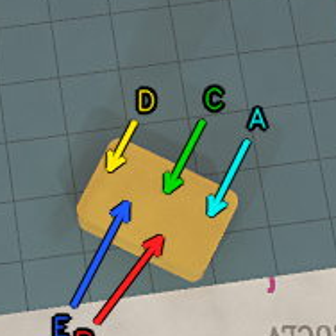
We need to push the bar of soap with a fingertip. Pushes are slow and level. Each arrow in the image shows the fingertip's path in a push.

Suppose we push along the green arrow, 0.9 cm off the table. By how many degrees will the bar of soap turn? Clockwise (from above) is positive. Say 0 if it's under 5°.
0
